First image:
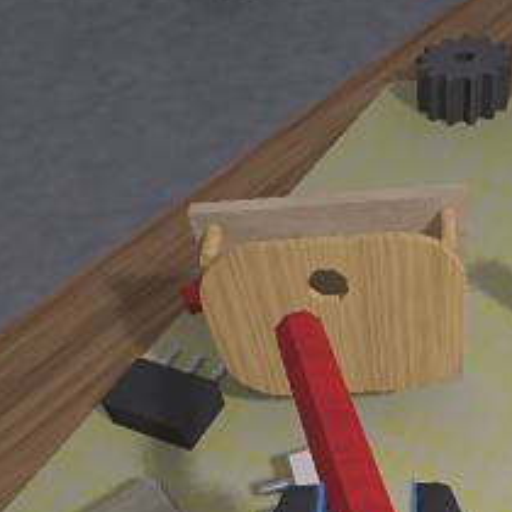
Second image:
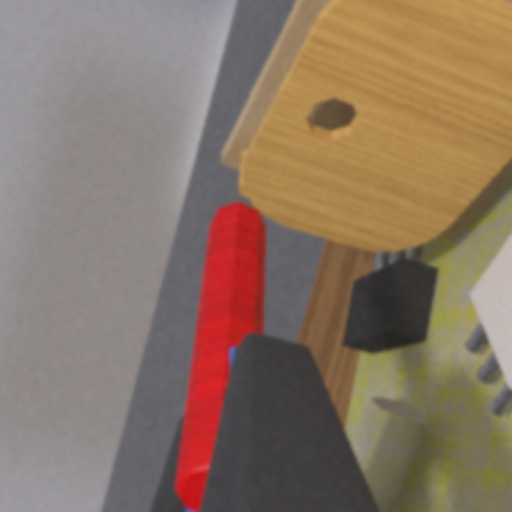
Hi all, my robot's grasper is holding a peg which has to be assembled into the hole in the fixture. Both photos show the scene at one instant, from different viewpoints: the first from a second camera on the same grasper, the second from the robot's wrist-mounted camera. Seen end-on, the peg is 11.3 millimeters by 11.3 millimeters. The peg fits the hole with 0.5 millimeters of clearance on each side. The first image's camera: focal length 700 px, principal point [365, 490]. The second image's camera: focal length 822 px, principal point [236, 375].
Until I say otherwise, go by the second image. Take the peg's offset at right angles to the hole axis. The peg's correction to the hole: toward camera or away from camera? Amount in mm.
Away from camera, 7 mm.
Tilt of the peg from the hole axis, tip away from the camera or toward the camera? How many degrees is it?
Away, 17 degrees
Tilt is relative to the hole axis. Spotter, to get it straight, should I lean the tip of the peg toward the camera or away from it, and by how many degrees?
Toward the camera, 17°
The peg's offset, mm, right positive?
-21 mm
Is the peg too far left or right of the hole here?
left
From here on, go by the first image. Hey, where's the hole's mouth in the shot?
[327, 286]
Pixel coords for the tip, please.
[298, 330]
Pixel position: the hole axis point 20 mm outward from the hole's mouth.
[324, 333]
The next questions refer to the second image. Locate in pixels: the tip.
[238, 225]
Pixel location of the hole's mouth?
[332, 119]
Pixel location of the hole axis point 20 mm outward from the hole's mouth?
[332, 176]
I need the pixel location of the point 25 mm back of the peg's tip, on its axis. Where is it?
[233, 291]
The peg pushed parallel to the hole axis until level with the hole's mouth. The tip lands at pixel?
[248, 96]
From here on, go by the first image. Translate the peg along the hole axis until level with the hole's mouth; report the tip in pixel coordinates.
[309, 222]
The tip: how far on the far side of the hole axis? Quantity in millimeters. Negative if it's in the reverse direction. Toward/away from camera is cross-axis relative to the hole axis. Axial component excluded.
-21
